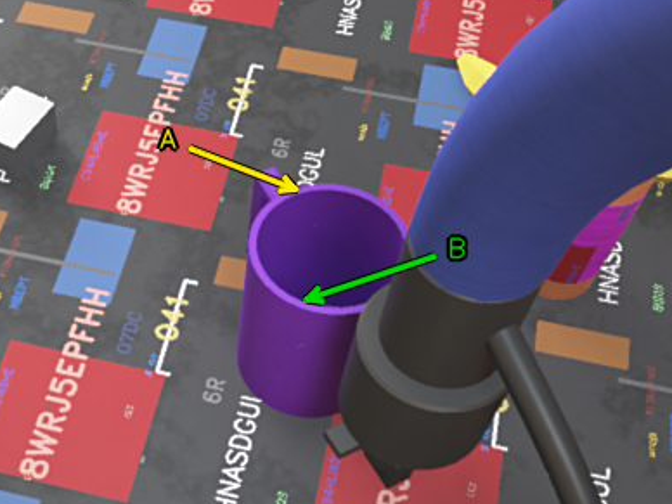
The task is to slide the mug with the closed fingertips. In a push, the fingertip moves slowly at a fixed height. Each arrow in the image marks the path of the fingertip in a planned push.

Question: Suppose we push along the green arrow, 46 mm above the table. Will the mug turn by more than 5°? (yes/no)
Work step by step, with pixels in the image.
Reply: The push goes from (434, 256) to (307, 299).
In the image, it goes mostly left.
The center of mass is at (310, 304). Projected to the push's height, it's at (311, 300).
The push's line passes through the center of mass.
Pushing left, through the center of mass, slides it with almost no turn.
Answer: no
